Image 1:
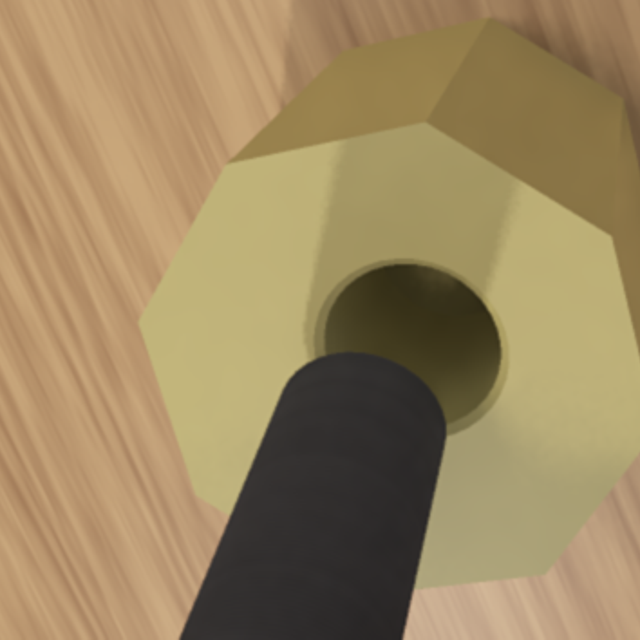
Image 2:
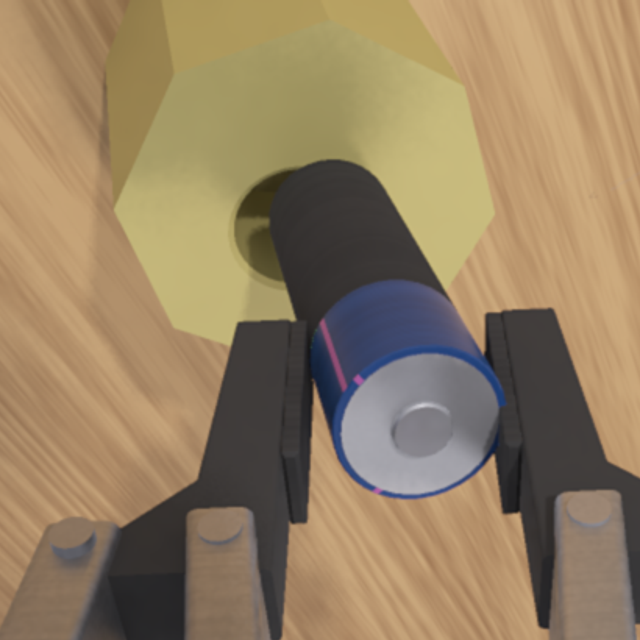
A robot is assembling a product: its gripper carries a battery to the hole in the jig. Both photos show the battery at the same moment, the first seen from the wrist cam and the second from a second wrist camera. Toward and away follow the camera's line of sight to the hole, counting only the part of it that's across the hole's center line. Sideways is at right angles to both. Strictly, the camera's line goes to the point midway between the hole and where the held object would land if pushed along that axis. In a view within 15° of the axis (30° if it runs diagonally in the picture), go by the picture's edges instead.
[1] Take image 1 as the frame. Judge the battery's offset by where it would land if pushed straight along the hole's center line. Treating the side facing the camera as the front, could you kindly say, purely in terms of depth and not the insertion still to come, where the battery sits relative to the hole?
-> Behind it

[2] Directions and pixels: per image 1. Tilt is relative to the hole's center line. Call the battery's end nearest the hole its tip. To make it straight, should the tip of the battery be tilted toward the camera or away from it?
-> The tip should be tilted 8.0° away from the camera.

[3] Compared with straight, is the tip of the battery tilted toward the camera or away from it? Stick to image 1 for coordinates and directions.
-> The tip is tilted 8.0° toward the camera.

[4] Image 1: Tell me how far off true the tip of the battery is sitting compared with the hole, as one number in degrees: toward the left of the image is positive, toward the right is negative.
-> 3.8°

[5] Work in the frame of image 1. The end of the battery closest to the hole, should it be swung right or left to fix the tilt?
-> It should be swung right.

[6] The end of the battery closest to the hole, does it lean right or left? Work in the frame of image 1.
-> It leans left.

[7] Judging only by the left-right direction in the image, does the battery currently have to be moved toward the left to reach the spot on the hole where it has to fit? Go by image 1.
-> No
